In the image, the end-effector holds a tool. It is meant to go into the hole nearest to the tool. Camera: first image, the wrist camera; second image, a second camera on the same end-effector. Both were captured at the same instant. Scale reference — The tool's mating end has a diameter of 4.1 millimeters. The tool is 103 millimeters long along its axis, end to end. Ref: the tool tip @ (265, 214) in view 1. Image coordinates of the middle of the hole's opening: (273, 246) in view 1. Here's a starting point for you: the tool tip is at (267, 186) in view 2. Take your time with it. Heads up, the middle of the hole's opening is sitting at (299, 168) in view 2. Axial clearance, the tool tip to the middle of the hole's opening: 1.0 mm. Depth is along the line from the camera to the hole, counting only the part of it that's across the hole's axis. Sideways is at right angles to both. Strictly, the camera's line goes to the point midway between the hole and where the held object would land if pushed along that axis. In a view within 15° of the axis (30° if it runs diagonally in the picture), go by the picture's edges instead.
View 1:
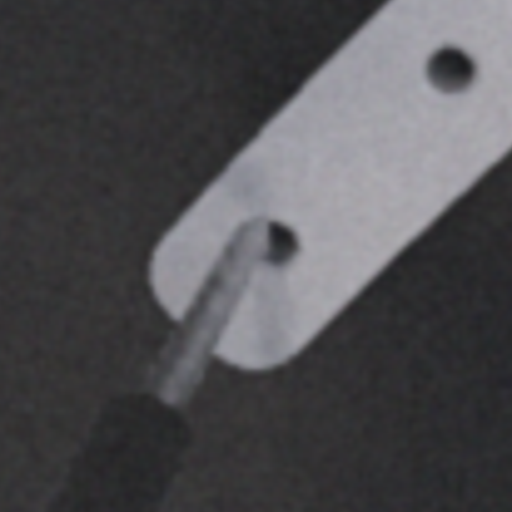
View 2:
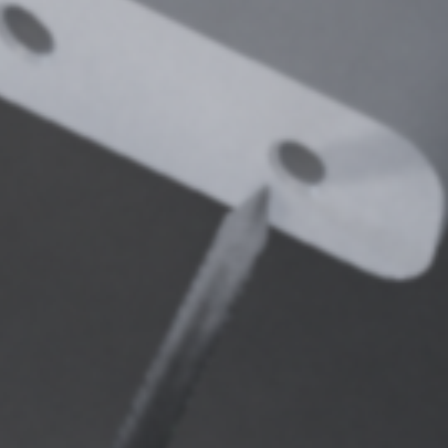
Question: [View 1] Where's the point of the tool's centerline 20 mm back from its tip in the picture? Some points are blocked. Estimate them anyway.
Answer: (210, 310)
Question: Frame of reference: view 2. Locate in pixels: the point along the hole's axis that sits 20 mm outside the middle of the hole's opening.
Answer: (214, 327)
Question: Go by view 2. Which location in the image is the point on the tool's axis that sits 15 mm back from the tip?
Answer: (212, 297)
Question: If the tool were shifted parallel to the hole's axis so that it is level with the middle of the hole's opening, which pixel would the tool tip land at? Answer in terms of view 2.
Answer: (271, 178)
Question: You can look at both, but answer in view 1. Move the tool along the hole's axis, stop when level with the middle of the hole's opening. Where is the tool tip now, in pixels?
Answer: (268, 210)
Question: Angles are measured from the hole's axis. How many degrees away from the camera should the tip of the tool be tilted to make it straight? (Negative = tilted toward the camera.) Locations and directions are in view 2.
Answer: -5°
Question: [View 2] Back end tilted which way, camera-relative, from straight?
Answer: Toward the camera.
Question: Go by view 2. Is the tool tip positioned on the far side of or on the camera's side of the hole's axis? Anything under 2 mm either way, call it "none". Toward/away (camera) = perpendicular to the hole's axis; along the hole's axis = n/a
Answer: far side
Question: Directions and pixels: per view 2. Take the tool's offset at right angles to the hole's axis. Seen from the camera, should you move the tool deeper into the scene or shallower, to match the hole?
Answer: Shallower
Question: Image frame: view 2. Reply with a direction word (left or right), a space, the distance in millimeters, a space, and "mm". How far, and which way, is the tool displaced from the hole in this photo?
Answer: left 2 mm
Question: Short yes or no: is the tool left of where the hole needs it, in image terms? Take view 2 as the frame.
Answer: Yes
